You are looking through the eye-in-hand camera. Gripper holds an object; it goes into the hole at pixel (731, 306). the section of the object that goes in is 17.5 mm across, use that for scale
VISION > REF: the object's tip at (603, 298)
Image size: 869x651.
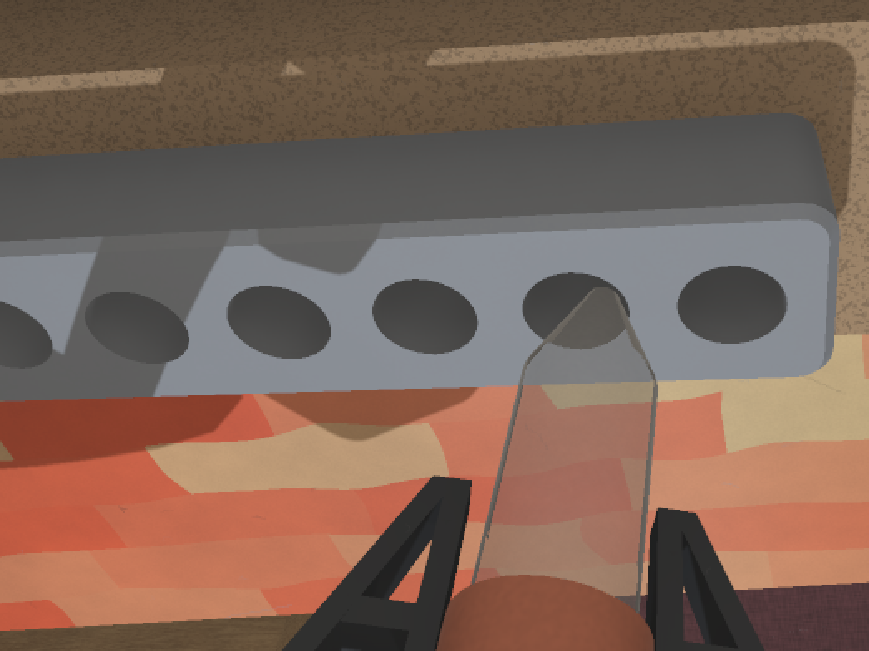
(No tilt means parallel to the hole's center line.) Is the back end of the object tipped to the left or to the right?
left
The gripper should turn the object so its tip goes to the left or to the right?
So the tip goes to the left.
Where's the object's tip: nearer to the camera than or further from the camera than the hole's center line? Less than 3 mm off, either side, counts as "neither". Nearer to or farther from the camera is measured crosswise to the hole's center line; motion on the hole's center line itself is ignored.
Nearer
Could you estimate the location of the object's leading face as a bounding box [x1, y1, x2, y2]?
[588, 287, 618, 309]
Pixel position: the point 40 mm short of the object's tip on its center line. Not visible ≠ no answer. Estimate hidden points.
(560, 561)
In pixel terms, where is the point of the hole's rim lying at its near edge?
(733, 265)
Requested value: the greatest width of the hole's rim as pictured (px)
109 px
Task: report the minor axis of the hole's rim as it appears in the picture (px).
78 px
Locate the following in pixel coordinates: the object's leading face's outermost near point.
(602, 287)
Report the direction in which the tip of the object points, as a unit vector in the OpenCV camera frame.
[0.11, -0.58, 0.81]
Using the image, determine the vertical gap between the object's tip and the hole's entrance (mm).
20.7 mm
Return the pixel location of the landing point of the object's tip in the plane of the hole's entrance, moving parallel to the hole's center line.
(610, 206)
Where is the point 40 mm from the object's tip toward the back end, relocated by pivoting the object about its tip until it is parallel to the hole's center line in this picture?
(584, 564)
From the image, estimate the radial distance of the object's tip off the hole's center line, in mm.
29.8 mm
